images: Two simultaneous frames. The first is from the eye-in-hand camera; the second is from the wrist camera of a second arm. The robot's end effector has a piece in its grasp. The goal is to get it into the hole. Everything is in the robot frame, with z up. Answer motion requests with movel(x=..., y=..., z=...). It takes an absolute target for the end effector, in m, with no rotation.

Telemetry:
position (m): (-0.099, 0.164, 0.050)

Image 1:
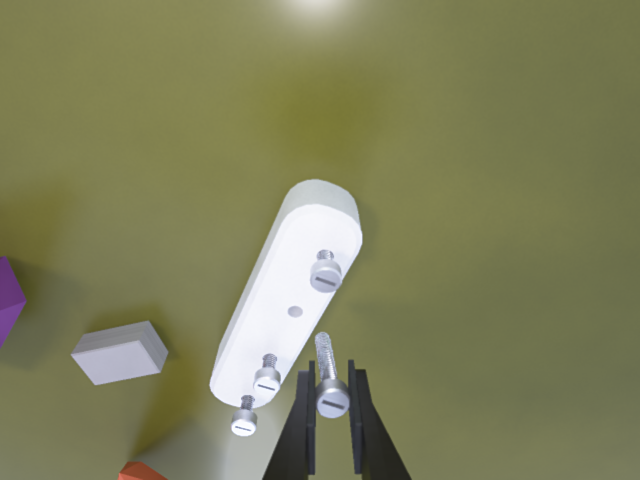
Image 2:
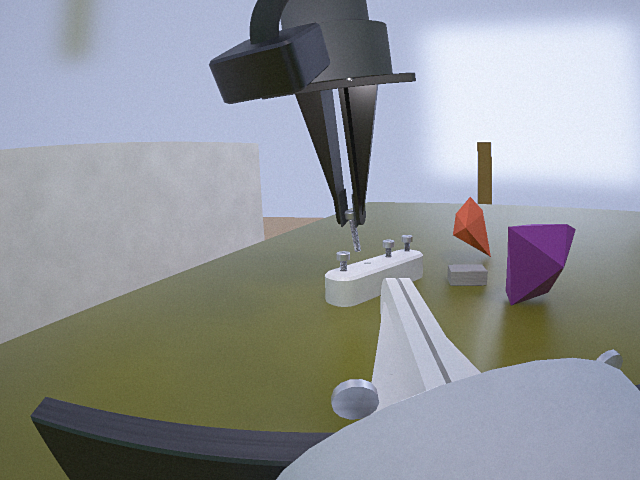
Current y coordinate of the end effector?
0.164
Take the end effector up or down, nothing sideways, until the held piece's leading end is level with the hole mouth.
movel(x=-0.099, y=0.164, z=0.042)
